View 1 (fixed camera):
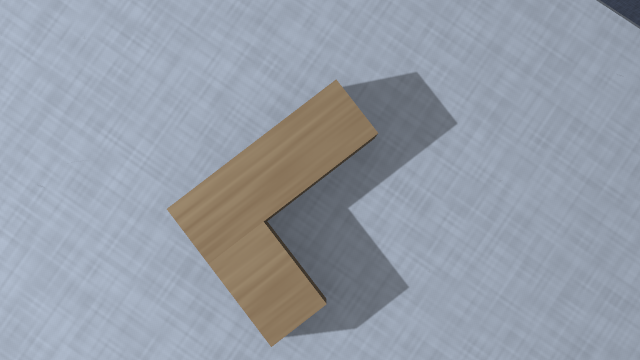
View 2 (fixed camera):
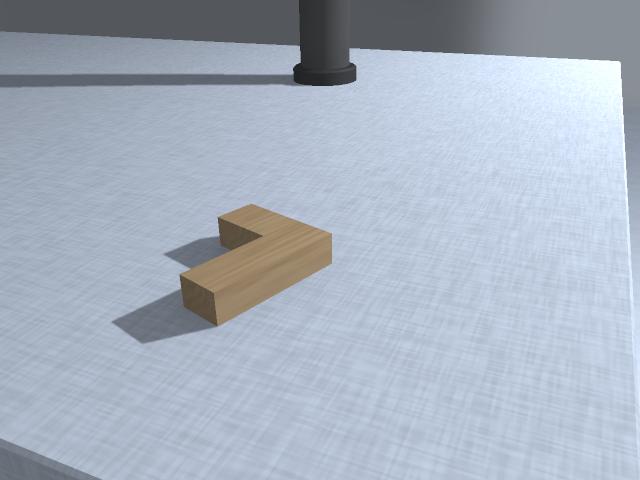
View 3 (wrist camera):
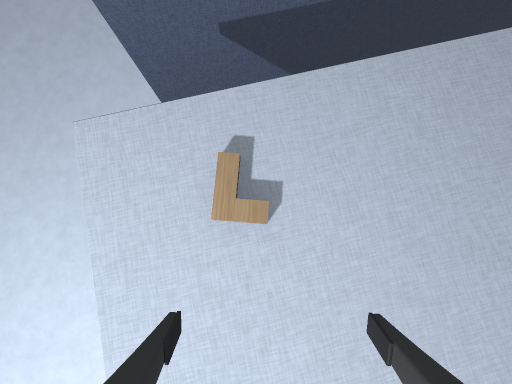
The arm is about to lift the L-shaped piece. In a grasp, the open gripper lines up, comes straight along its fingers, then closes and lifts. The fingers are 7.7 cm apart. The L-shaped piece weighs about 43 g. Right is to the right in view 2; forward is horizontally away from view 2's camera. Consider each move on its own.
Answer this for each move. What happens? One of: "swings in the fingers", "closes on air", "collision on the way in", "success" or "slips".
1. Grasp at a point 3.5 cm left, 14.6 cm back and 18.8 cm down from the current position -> closes on air
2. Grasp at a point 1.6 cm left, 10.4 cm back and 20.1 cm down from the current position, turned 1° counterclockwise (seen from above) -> success
